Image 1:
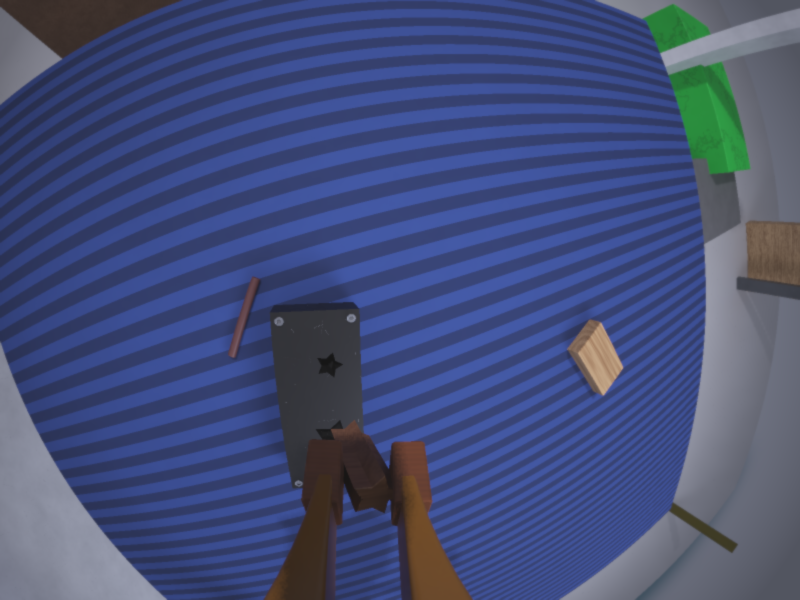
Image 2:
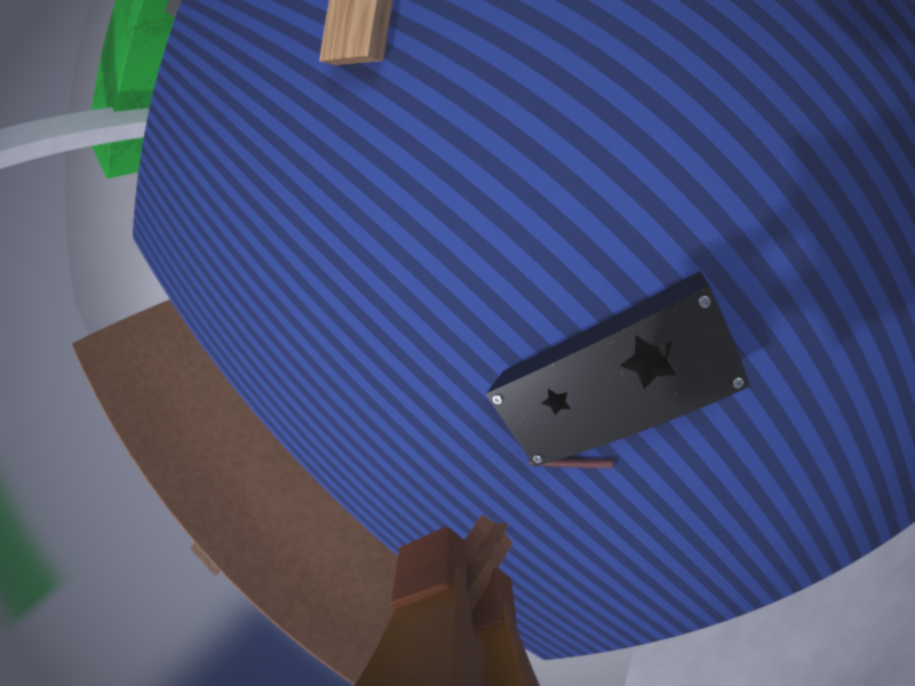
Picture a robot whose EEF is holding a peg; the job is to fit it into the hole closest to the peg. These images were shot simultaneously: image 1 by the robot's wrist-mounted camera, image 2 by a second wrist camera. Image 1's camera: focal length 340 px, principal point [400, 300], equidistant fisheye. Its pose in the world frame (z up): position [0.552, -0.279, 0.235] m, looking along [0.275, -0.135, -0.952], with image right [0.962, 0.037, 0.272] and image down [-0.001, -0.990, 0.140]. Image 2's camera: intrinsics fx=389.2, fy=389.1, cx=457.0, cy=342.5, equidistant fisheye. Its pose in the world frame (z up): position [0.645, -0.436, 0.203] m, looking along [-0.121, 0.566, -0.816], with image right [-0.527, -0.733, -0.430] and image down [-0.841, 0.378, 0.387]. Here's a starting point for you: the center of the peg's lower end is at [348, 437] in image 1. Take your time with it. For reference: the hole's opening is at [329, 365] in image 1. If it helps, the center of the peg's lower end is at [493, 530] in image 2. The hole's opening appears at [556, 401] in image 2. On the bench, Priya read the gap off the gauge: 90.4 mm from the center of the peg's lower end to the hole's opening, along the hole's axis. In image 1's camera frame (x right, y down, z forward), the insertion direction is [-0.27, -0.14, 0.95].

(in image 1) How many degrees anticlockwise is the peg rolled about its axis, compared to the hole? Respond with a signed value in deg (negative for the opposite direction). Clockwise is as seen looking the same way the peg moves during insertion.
-2
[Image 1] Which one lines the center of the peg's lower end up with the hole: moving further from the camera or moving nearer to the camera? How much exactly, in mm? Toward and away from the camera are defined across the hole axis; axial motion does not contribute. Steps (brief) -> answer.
Image 1: leading end at [348, 437], hole at [329, 365]
Image 2: leading end at [493, 530], hole at [556, 401]
Let g be the gap along the axis, d the offset away from image 1's camera, and s the offset to the right in image 1
s ≈ 0.3 mm
In image 1 it looks 29.2 mm out along the axis: 0.33 g + 0.94 d = 29.2
In image 2 it looks 50.9 mm out along the axis: 0.56 g - 0.72 d - 0.42 s = 50.9
Solving: g = 90.3 mm, d = -0.6 mm
=> 0.6 mm further
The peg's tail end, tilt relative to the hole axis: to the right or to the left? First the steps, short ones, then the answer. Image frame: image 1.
Leading end at [348, 437]
30 mm back along its center line: [370, 483]
If it were straight, that would be at [362, 484]
The difference has a component of 8.0 px to the right
At about 3.18 px/mm, that's 8.0 / 3.18 = 2.5 mm
Its tail end leans asin(2.5 / 30) = 5° that way, so its leading end points to the left
=> Right
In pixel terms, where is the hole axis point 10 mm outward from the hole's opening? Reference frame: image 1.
[330, 370]
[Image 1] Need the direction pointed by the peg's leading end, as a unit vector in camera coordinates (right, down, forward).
[-0.35, -0.14, 0.93]
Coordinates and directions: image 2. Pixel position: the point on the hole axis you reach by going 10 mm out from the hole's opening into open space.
[552, 412]
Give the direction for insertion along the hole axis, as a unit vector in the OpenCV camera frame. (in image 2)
[0.43, -0.39, 0.82]
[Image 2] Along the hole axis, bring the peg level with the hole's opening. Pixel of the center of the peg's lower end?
[555, 402]
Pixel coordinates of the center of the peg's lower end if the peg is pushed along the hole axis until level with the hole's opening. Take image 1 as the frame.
[329, 364]
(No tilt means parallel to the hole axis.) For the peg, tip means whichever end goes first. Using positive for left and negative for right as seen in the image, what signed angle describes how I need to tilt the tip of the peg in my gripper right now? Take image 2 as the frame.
4°
